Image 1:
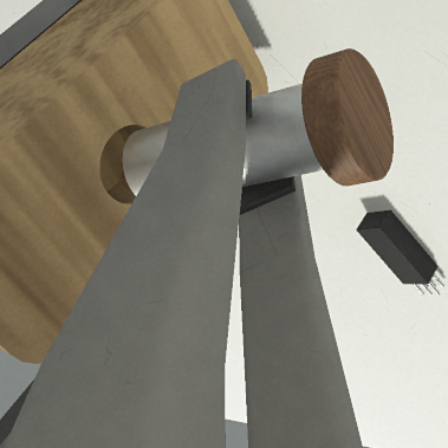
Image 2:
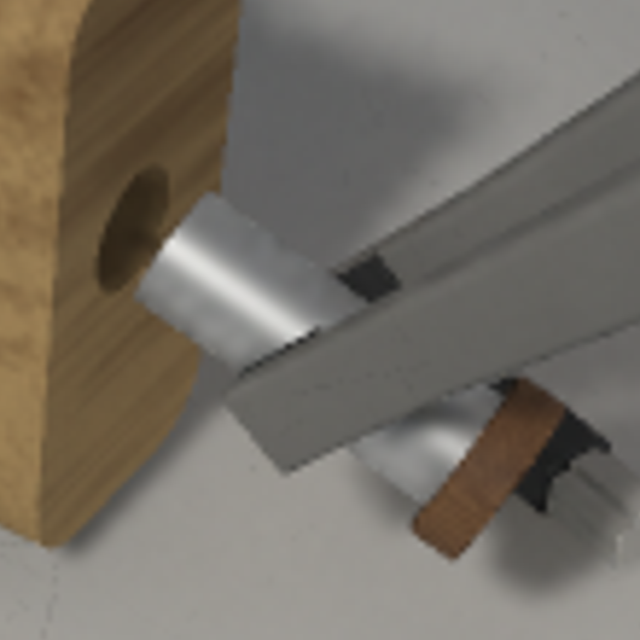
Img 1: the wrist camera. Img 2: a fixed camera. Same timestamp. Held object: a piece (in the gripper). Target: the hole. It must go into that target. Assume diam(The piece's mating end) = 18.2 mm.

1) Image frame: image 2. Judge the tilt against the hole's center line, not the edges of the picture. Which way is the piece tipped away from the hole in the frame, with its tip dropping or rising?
rising
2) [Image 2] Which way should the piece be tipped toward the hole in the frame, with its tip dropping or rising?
dropping
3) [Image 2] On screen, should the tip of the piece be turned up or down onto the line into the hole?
down
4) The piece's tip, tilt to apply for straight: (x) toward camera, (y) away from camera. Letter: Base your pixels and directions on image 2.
y
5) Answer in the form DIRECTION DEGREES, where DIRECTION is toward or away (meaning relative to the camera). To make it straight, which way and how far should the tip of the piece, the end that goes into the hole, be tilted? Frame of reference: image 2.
away 16
